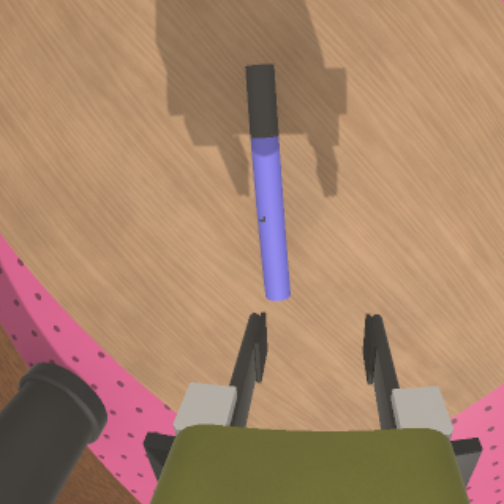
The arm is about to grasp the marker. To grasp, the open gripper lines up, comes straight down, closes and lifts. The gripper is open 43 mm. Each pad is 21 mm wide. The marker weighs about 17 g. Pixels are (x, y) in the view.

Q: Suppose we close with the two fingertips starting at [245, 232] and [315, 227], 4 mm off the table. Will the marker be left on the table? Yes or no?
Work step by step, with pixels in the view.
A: Way in: clear.
The fingers overlap it by 13 mm from their tips.
Width at the pads: 15 mm
Once gripped, the pads press on it head-on.
Weight: about 17 g
Center of mass: [268, 187], 28 mm horizontally from the middle of where it's gripped
The pads can hold that.
Answer: No
